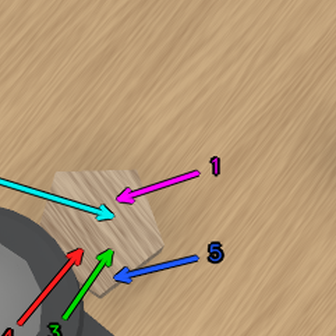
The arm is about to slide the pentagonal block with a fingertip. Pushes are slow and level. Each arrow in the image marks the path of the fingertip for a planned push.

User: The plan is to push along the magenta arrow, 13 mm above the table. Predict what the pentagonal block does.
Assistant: It slides, and turns counterclockwise by about 25° (seen from above).
